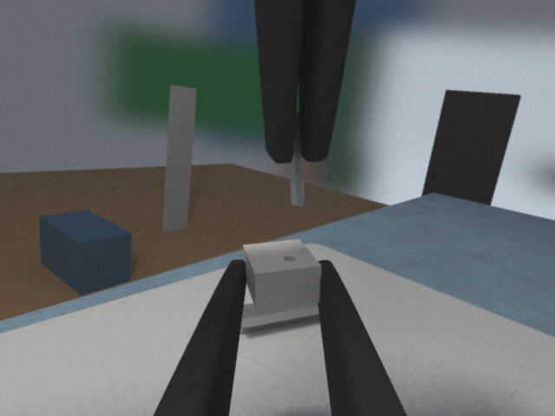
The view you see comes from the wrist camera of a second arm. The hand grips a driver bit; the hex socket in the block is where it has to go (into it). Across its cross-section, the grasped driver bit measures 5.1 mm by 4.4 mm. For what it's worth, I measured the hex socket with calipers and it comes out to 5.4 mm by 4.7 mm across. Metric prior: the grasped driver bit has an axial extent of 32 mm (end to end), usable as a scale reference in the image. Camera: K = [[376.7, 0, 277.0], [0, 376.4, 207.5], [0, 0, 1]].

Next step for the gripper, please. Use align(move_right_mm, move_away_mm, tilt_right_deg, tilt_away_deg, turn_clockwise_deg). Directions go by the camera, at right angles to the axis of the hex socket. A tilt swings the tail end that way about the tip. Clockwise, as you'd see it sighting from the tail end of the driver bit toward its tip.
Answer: align(-3.2, 10.4, 3, 1, -21)

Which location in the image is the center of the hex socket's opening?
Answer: [289, 258]

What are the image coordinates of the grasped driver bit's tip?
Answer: [298, 204]

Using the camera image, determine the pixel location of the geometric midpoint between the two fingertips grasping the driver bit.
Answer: [295, 158]

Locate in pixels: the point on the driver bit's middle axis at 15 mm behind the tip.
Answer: [295, 162]

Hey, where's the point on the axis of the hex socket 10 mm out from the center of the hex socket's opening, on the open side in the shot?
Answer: [289, 235]

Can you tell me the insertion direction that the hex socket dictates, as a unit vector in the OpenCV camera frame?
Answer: [0.01, 0.96, 0.29]

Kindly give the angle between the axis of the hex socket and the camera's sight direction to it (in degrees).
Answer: 66

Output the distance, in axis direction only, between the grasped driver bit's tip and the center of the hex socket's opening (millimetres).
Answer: 26.0

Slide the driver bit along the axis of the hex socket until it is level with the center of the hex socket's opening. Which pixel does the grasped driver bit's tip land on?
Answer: [297, 270]

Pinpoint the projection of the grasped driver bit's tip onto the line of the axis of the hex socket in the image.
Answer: [289, 196]
